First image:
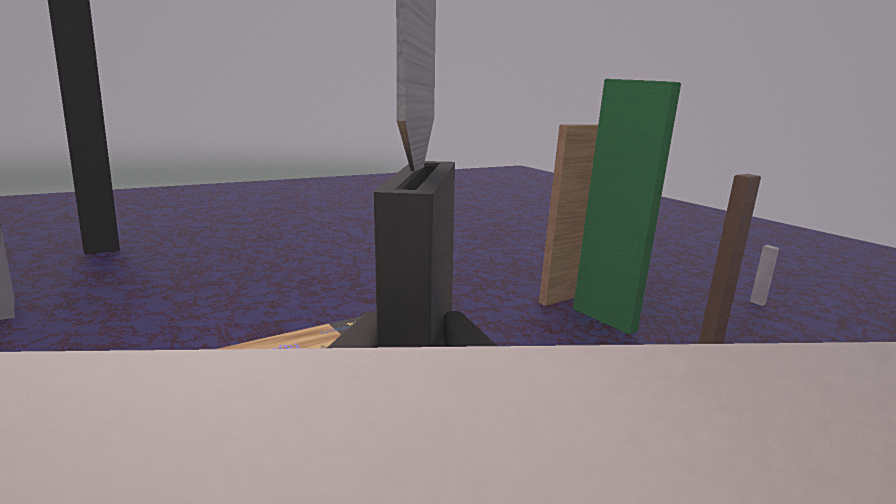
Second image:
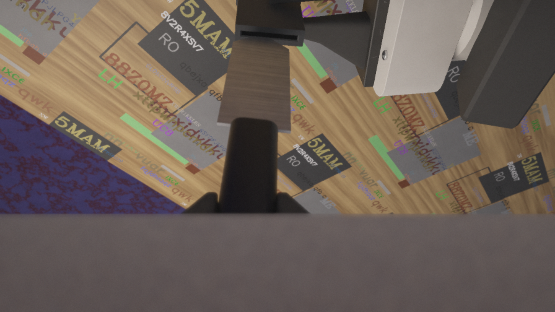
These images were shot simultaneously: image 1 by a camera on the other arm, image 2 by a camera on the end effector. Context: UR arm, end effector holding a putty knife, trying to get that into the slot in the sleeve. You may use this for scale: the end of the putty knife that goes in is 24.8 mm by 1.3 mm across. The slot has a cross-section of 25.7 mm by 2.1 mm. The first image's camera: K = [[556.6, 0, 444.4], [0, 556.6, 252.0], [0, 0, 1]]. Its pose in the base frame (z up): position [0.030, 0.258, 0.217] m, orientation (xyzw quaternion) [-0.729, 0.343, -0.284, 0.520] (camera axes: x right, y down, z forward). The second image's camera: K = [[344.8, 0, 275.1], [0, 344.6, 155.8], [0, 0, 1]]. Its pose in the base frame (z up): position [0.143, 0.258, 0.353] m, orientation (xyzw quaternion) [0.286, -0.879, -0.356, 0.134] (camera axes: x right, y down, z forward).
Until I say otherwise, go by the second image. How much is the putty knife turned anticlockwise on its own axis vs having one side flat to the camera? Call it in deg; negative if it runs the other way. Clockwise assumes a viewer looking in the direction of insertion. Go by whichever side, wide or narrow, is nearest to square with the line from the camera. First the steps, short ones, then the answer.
Across its leading end, its midline runs from [253, 36] to [270, 39]
Square to the camera, that would run from [253, 36] to [270, 38]
So it's rolled about 2° clockwise
So: -2

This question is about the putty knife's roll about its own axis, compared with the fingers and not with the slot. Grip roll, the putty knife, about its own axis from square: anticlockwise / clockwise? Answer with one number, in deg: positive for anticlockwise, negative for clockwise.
-5

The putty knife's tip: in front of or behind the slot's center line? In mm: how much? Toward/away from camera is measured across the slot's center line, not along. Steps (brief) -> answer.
The second image: leading end at [262, 37], slot at [269, 35]
The first image: leading end at [417, 169], slot at [420, 174]
Let g be the gap along the axis, d the offset away from the second image's camera, and s the offset to the right in the second image
s ≈ -3.5 mm
In the second image it looks 0.7 mm out along the axis: 0.47 g + 0.88 d + 0.02 s = 0.7
In the first image it looks 0.9 mm out along the axis: 0.99 g + 0.01 d - 0.16 s = 0.9
Solving: g = 0.3 mm, d = 0.7 mm
So: behind, 0.7 mm

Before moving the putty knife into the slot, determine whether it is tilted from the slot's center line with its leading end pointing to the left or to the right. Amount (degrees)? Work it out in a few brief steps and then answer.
Leading end at [262, 37]
50 mm back along its center line: [256, 107]
If it were straight, that would be at [261, 107]
The difference has a component of 5.9 px to the left
At about 2.81 px/mm, that's 5.9 / 2.81 = 2.1 mm
Its tail end leans asin(2.1 / 50) = 2° that way, so its leading end points to the right
So: right, 2°

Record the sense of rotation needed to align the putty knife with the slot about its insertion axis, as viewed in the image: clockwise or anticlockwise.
anticlockwise

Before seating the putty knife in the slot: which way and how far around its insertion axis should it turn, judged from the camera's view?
counterclockwise 2°
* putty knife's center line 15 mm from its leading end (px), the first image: [418, 73]
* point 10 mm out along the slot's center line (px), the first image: [420, 109]
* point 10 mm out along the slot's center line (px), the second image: [270, 47]
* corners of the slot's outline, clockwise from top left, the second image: [241, 31], [298, 36], [297, 40], [241, 35]
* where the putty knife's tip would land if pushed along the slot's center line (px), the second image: [262, 37]
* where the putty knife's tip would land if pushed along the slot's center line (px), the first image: [417, 170]
